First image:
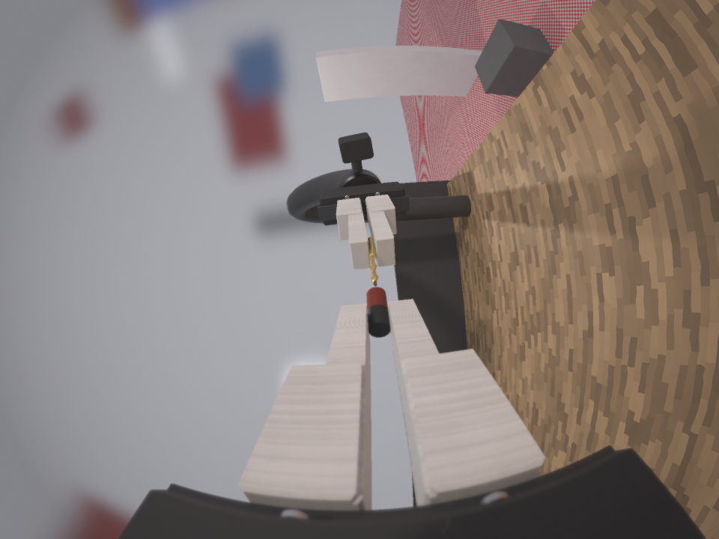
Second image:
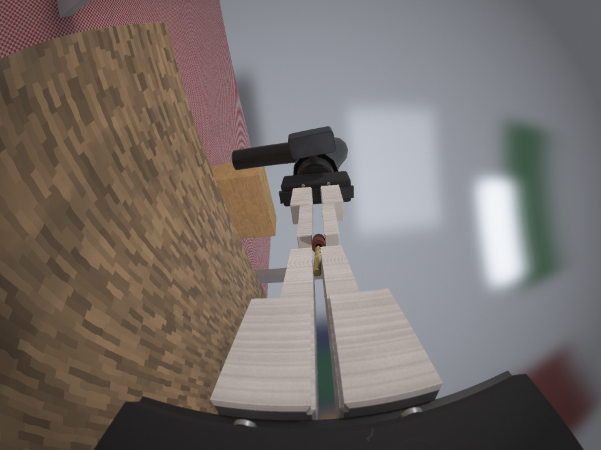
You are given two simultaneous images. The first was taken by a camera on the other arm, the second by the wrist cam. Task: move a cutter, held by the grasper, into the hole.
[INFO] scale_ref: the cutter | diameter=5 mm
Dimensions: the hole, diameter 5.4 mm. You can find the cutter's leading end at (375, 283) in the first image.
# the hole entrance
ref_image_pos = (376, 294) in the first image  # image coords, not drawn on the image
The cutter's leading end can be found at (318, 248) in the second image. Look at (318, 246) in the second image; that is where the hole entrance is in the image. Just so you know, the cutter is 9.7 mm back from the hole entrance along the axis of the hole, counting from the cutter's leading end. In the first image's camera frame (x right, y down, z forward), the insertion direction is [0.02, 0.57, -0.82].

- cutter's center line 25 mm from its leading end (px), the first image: (373, 261)
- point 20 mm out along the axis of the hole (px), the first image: (374, 274)
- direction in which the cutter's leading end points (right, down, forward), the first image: [0.01, 0.57, -0.82]
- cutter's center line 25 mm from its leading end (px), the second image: (317, 257)
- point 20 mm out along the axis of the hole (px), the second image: (318, 252)
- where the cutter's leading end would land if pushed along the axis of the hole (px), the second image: (318, 245)
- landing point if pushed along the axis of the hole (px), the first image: (376, 293)
